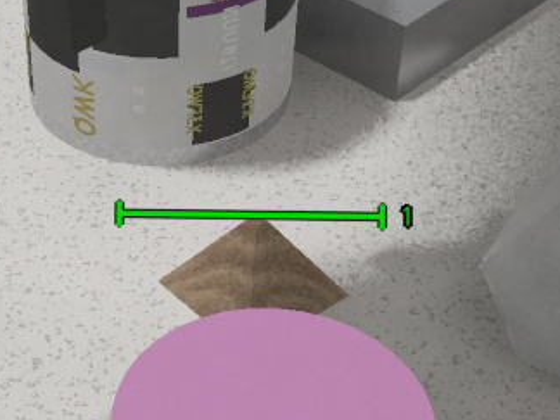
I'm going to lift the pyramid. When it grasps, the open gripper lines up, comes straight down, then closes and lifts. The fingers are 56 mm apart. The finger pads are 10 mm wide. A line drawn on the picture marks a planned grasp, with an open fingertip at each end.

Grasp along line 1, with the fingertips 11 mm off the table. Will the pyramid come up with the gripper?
No.
